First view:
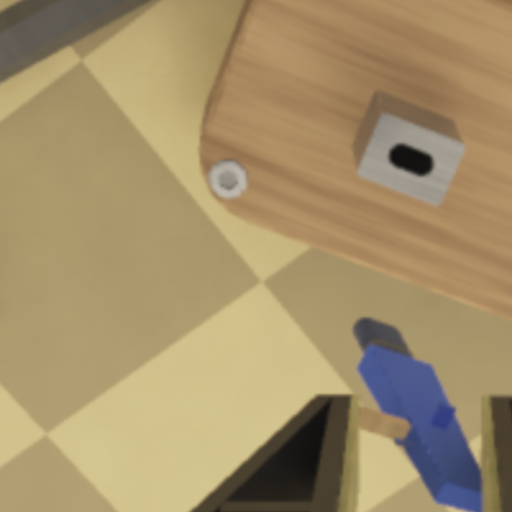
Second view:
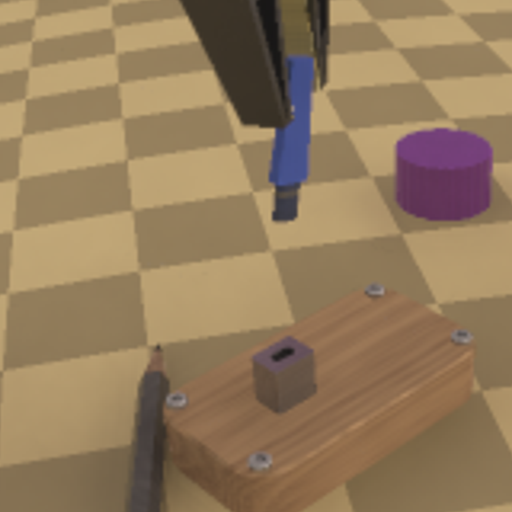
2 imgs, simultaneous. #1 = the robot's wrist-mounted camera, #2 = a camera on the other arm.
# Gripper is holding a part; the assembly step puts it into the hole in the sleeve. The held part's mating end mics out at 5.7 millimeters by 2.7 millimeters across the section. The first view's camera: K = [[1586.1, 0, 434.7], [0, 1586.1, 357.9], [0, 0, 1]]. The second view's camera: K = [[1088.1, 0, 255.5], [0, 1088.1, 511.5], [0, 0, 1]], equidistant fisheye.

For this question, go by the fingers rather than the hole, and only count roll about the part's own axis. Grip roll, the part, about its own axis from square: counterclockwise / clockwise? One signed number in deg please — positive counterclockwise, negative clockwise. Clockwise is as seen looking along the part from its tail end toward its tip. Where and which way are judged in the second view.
-27

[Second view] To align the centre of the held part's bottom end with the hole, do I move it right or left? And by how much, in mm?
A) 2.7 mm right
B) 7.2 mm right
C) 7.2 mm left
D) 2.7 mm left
D

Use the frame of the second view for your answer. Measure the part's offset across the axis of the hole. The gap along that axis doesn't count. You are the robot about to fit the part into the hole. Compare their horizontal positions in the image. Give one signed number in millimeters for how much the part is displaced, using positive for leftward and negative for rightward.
-2.7 mm

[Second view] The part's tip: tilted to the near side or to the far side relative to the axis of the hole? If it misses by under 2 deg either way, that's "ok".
near side

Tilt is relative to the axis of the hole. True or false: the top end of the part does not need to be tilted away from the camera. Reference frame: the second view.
True

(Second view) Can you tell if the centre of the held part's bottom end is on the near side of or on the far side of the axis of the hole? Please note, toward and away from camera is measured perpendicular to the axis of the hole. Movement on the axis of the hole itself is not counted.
near side

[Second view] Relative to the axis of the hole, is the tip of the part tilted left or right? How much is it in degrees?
left, 9 deg

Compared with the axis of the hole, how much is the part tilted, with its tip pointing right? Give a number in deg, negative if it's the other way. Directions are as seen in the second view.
-9
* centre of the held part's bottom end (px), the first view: (375, 331)
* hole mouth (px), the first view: (411, 160)
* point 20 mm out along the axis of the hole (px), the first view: (426, 206)
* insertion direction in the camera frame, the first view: [-0.11, -0.39, 0.91]
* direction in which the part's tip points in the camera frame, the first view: [-0.27, -0.46, 0.84]
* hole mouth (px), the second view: (282, 354)
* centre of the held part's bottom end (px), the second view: (284, 219)
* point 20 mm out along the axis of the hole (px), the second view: (276, 281)
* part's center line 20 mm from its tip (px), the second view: (293, 125)
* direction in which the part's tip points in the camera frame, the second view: [-0.07, 0.79, 0.61]
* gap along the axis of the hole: 41.0 mm
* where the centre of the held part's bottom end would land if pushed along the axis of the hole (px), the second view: (296, 379)
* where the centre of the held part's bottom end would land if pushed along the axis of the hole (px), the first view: (353, 214)
